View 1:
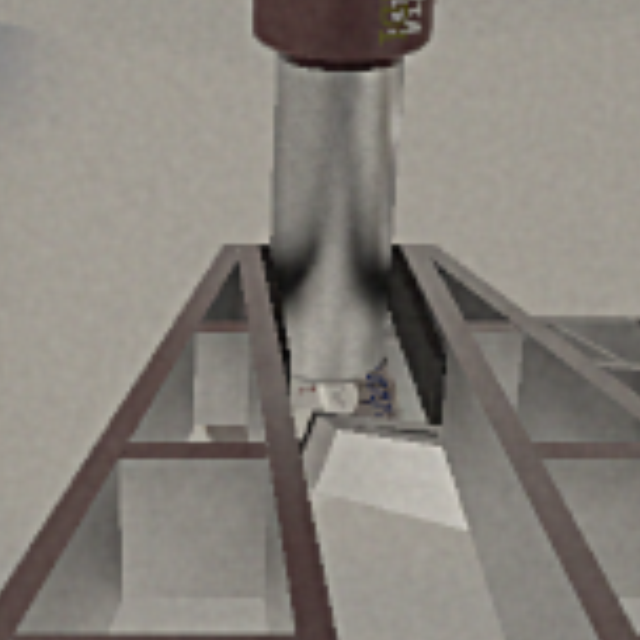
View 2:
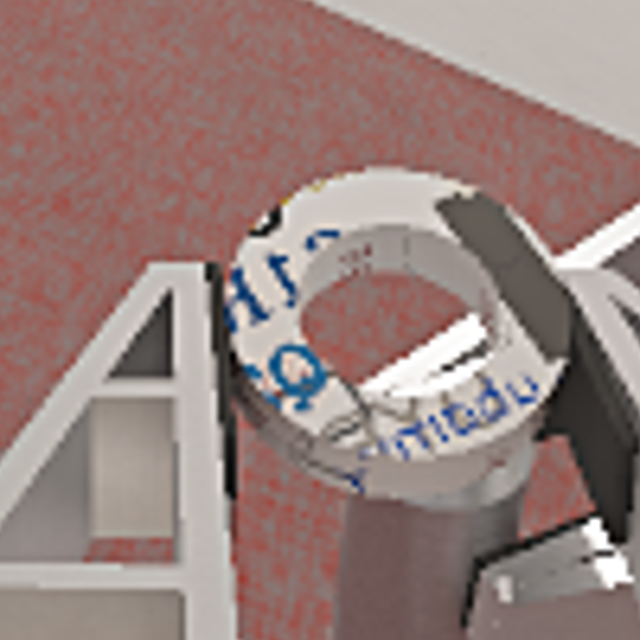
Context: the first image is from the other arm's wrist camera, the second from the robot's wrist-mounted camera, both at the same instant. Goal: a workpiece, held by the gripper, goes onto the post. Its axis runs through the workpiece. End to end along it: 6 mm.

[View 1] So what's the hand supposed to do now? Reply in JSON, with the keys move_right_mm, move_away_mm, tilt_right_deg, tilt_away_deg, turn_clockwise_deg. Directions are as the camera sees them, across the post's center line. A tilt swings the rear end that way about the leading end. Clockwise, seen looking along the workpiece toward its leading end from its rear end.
{"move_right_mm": 2.9, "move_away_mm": -4.0, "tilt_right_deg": -12, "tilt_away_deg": -8, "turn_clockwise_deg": 0}
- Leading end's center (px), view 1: (299, 403)
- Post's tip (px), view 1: (324, 365)
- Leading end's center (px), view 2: (389, 353)
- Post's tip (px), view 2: (444, 426)
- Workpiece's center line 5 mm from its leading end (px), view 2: (396, 317)
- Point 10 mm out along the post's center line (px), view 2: (458, 333)
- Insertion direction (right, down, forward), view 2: [0.00, 0.71, 0.70]
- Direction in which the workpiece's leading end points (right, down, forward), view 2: [-0.01, 0.52, 0.85]
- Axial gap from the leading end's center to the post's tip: 7.7 mm
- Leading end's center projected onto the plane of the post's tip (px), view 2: (381, 424)
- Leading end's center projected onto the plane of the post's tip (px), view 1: (301, 350)

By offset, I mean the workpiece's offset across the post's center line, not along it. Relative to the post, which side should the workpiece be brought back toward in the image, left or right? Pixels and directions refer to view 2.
Right

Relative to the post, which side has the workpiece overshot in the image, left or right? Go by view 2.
Left

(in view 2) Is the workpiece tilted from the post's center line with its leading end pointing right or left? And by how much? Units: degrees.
Left, 2.7°
